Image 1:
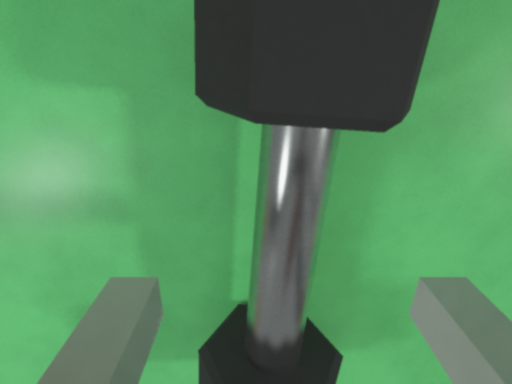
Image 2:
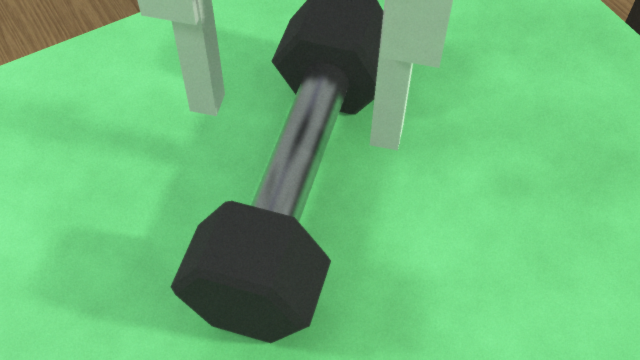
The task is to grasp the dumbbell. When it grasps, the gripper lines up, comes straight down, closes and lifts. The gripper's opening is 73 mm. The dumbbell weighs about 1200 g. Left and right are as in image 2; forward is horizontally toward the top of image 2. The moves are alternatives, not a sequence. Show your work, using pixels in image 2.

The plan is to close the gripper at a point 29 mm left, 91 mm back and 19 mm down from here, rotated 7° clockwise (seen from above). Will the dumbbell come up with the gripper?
Open fingertips: [146, 288] and [304, 344]
Their height above the table: 32 mm
Way in: clear.
The fingers overlap it by 23 mm from their tips.
They meet a corner or a slope.
That's too steep for friction to hold.
Answer: No

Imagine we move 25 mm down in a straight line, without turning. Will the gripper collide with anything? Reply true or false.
Path of the gripper's tip: [295, 119] to [296, 151]
Height above the table: 52 mm to 26 mm
Nothing is in the way.
Answer: false

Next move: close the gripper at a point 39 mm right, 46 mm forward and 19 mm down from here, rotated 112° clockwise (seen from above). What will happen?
Open fingertips: [334, 117] and [409, 31]
Their height above the table: 33 mm
Way in: a finger hits the dumbbell at [308, 120].
Answer: A finger hits the dumbbell on the way in.

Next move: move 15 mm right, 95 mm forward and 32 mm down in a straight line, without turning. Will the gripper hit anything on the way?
Path of the gripper's tip: [295, 119] to [325, 23]
Height above the table: 52 mm to 20 mm
After 53 mm, a finger hits the dumbbell at [384, 65].
Answer: Yes.

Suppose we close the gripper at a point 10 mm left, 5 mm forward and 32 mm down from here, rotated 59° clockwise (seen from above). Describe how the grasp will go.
Open fingertips: [257, 96] and [297, 208]
Their height above the table: 20 mm
Way in: a finger hits the dumbbell at [283, 190].
Answer: A finger hits the dumbbell on the way in.
